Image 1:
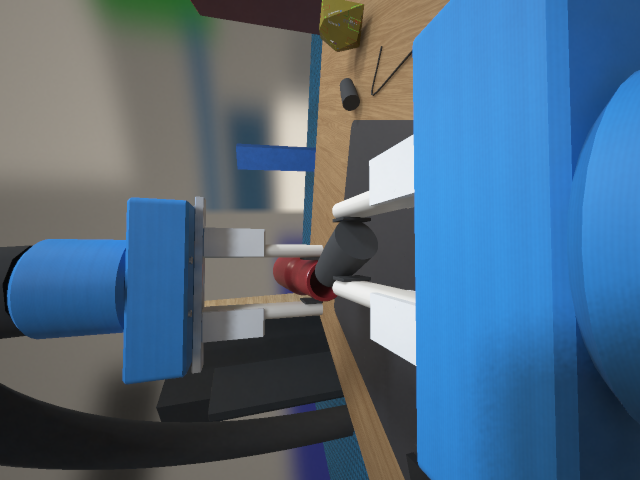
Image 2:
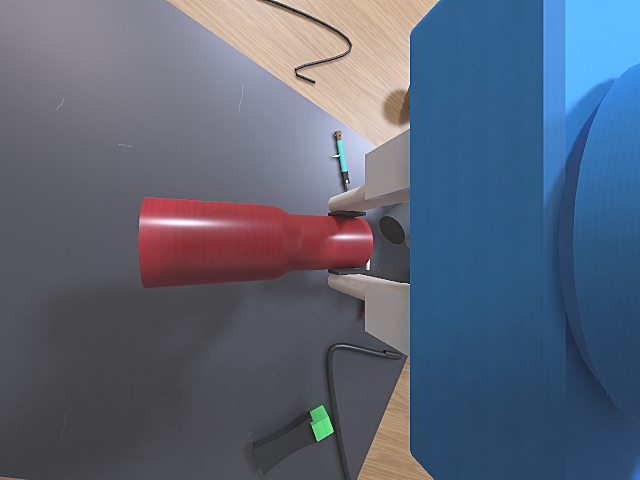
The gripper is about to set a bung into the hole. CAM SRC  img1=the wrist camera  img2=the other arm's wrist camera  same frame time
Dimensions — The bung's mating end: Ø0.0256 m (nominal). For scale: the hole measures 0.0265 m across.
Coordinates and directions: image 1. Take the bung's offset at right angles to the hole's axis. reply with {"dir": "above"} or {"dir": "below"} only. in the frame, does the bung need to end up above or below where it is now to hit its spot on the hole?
{"dir": "below"}
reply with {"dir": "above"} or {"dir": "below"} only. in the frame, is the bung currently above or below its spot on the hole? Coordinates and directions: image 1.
{"dir": "above"}
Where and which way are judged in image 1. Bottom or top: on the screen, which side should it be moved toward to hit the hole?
bottom
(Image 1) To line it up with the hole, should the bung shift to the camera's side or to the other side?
the other side
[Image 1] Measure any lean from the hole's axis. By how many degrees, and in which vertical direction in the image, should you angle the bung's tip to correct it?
30° up
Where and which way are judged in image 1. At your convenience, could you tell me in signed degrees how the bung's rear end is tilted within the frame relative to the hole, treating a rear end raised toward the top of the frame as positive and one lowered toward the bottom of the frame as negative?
+30°
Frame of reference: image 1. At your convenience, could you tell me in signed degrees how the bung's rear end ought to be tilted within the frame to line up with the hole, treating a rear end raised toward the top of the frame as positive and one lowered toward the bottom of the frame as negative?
-30°
